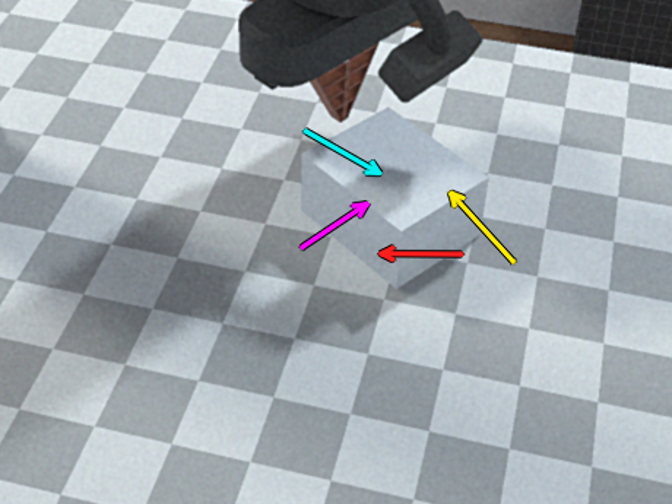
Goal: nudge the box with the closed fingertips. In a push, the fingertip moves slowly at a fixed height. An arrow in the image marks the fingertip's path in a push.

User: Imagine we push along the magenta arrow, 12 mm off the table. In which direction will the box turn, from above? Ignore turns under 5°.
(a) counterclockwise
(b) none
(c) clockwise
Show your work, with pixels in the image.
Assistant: The push goes from [302, 247] to [366, 204].
In the image, it goes mostly right.
The center of mass is at [392, 194]. Projected to the push's height, it's at [391, 207].
The push's line passes above the center of mass.
Pushing right, above the center of mass, turns it clockwise.
Answer: c
